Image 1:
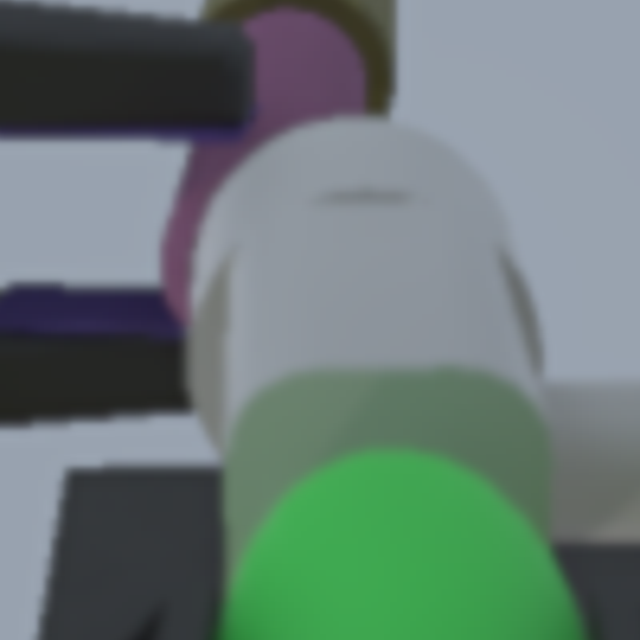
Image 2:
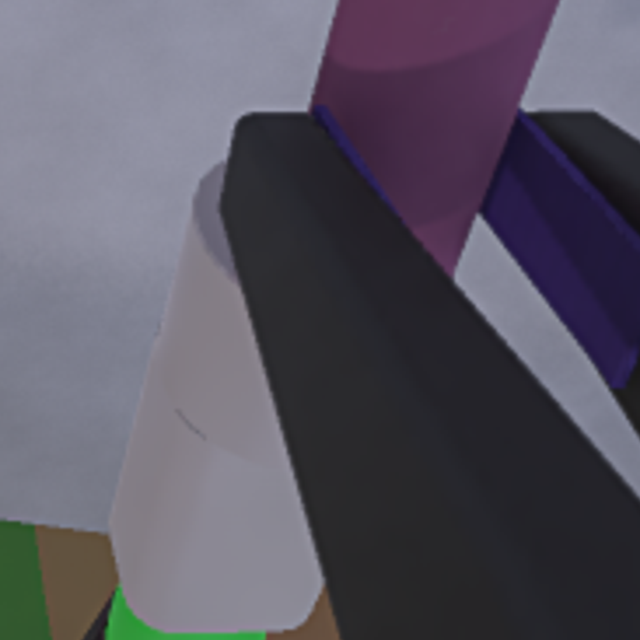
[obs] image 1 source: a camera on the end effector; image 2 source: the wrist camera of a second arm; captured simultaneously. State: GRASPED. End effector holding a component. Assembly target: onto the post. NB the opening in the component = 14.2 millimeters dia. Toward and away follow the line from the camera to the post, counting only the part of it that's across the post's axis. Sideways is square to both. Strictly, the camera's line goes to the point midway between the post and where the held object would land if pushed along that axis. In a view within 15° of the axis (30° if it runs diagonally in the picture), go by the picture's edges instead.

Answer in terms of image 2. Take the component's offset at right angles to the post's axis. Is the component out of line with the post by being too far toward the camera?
No

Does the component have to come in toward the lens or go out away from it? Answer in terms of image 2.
in

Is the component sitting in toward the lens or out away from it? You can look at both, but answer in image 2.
out

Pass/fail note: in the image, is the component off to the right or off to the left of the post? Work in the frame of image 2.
Off to the left

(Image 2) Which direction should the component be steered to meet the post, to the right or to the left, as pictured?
It should be steered to the right.

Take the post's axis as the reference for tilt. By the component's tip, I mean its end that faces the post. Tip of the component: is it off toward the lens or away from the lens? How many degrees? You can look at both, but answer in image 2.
Toward the lens, 2°

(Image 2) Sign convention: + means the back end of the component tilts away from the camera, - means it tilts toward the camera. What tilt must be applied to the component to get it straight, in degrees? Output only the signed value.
-2

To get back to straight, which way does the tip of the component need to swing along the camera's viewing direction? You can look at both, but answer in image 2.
Away from the camera
